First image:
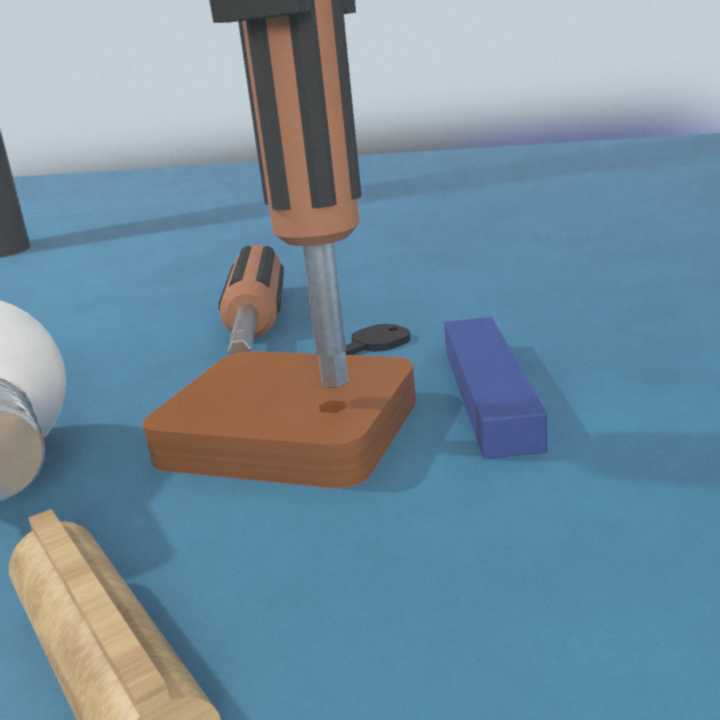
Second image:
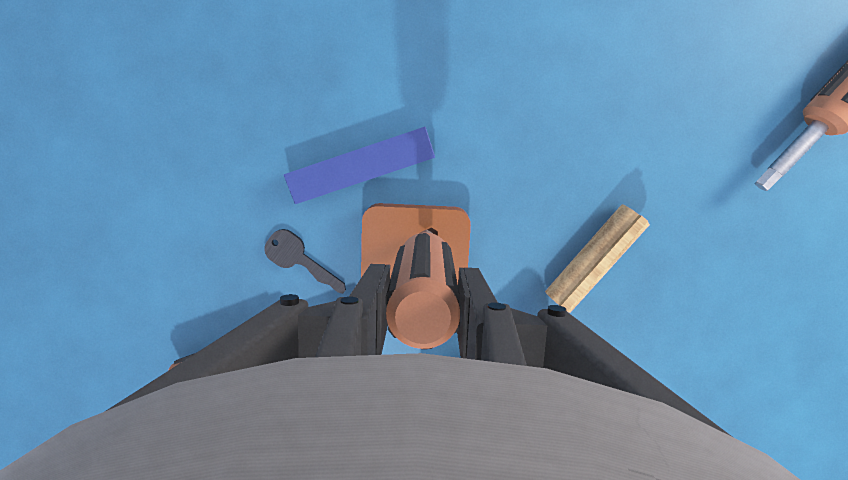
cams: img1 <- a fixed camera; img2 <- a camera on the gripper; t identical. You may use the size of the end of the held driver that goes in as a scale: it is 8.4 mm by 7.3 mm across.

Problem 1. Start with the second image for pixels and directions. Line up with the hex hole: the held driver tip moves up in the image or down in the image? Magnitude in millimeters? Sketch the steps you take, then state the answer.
Leading end at (426, 236), hex hole at (430, 235)
Gap along the axis ≈ 6.1 mm
Pushed straight in, it lands at (426, 234)
Its miss has a component of 0.8 px up in the image
Scale that way ≈ 1.76 px/mm
Offset = 0.8 / 1.76 = 0.5 mm
Answer: 0.5 mm down
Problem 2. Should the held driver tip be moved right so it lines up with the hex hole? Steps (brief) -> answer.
Leading end at (426, 236), hex hole at (430, 235)
Gap along the axis ≈ 6.1 mm
Pushed straight in, it lands at (426, 234)
Its miss has a component of 4.8 px left
Scale that way ≈ 1.79 px/mm
Offset = 4.8 / 1.79 = 2.7 mm
Answer: yes
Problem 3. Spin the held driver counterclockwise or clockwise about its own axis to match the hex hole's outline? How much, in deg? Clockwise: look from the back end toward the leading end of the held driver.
0°
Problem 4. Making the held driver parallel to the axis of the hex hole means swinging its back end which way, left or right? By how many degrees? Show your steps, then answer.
Leading end at (426, 236)
50 mm back along its center line: (425, 260)
If it were straight, that would be at (425, 260)
The difference has a component of 0.0 px left
At about 2.26 px/mm, that's 0.0 / 2.26 = 0.0 mm
Its back end leans asin(0.0 / 50) = 0° that way
Answer: 0°
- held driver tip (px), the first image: (335, 383)
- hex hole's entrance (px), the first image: (332, 406)
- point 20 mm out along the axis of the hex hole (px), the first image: (324, 340)
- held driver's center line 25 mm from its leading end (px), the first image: (324, 299)
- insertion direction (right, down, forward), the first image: [0.10, 0.92, 0.38]
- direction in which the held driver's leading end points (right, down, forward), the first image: [0.10, 0.92, 0.38]
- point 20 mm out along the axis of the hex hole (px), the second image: (431, 243)
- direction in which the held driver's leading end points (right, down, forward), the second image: [0.01, -0.22, 0.98]
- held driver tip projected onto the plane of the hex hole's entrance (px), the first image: (337, 402)
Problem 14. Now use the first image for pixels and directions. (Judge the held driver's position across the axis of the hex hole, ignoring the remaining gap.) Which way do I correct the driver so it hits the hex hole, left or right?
left
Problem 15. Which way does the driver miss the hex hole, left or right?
right
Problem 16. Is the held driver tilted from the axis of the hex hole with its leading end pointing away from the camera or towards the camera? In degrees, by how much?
0°
